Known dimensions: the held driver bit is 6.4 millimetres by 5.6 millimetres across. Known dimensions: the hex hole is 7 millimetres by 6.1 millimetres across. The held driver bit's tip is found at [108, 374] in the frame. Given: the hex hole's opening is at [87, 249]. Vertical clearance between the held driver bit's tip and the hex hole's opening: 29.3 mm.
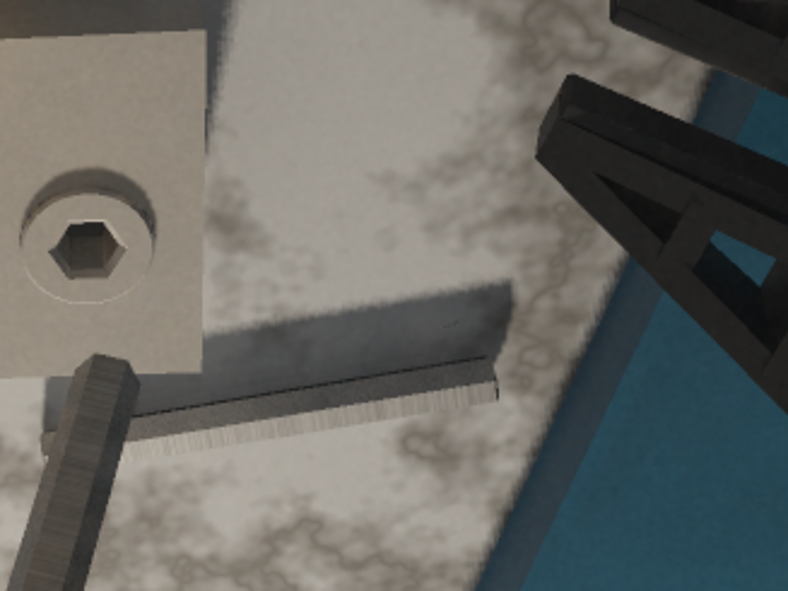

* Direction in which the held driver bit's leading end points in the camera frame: [0.29, -0.64, 0.71]
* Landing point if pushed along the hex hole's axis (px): [95, 217]
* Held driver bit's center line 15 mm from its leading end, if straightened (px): [117, 470]
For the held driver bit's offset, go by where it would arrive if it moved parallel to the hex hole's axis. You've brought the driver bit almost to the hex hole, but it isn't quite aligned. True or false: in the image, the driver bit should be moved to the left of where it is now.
True
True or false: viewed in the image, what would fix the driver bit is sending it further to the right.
False
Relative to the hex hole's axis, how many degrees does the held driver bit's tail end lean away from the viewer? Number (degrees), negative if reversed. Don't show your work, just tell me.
8.4
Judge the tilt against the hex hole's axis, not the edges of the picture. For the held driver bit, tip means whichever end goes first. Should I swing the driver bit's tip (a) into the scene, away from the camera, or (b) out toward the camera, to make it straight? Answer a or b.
a
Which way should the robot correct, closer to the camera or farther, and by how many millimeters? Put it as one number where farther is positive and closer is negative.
+4.0 mm
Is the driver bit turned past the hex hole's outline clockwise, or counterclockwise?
clockwise
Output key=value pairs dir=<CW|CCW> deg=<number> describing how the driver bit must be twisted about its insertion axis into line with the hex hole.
dir=CCW deg=7.9
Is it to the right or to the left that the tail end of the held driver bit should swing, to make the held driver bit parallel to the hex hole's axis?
Right
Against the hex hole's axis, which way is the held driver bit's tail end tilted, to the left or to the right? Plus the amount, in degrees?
Left, 15.0 degrees
